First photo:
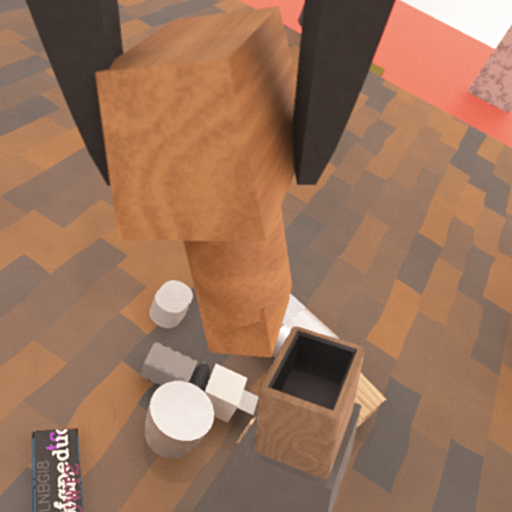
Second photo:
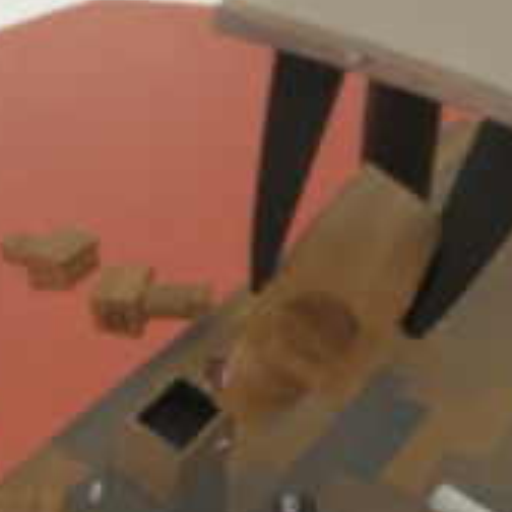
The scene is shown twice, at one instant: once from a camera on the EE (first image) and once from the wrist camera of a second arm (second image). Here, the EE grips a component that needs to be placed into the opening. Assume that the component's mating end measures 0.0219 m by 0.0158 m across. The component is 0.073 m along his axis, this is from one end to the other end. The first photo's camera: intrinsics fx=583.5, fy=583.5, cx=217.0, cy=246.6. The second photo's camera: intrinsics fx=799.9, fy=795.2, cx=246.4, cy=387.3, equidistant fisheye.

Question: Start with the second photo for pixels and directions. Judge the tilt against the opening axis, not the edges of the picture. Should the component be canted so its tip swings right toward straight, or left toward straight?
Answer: Right
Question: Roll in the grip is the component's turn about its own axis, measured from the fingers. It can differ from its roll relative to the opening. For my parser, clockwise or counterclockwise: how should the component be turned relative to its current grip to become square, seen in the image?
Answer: counterclockwise
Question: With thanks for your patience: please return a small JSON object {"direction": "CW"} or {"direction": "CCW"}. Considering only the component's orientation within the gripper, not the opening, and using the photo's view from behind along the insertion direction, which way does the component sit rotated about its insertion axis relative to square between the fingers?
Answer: {"direction": "CW"}
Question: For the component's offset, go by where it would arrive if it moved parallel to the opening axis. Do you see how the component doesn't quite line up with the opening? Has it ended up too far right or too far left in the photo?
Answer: It's ended up too far right.
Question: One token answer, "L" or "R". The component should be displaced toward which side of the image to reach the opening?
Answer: L
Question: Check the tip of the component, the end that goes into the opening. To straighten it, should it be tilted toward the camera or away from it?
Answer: Toward the camera
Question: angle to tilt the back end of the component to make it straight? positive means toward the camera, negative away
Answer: -2°
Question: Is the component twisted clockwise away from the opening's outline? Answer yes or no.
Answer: No
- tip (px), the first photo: (251, 327)
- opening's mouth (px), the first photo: (314, 367)
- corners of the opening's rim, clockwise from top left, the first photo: (299, 332), (354, 350), (331, 407), (271, 385)
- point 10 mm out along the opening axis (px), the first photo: (317, 340)
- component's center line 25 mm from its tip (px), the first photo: (236, 244)
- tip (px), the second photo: (250, 394)
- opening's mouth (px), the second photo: (181, 411)
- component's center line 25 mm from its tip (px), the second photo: (290, 345)
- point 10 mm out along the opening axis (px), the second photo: (187, 390)
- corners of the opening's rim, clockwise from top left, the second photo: (137, 418), (181, 376), (223, 405), (181, 449)
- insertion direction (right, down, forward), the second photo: [-0.25, 0.63, 0.74]
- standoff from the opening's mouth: 15.0 mm
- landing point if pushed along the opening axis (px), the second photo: (237, 425)
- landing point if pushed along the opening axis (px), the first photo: (249, 368)
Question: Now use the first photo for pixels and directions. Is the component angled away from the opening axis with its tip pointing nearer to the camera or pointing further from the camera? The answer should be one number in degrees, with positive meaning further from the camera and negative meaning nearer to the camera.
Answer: -2
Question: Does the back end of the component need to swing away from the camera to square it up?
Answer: No
